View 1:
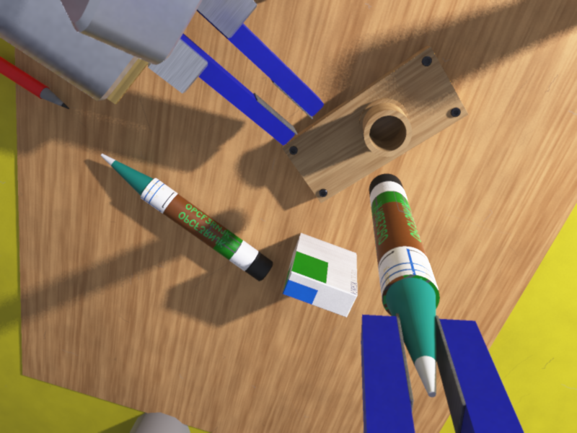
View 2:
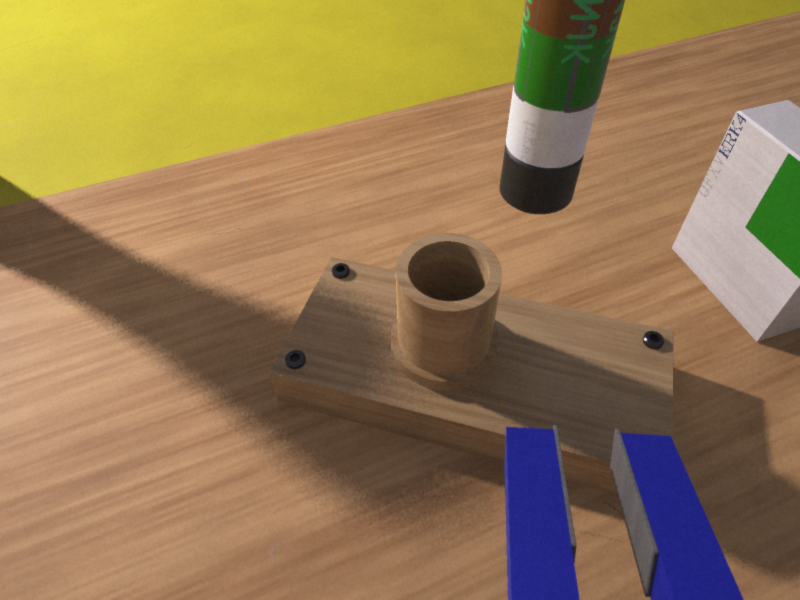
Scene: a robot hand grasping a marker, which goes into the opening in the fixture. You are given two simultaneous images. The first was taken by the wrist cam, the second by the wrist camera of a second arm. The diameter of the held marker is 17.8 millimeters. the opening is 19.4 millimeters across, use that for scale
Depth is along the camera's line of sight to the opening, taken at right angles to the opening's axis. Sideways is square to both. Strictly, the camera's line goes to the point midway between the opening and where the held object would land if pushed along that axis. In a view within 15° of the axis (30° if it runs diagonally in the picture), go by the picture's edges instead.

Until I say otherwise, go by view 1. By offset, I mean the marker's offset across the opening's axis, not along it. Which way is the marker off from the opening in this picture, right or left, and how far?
Left, 8.9 mm
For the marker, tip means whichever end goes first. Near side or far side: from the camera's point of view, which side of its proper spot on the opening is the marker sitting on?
Far side
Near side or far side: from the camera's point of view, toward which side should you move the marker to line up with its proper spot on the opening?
Near side
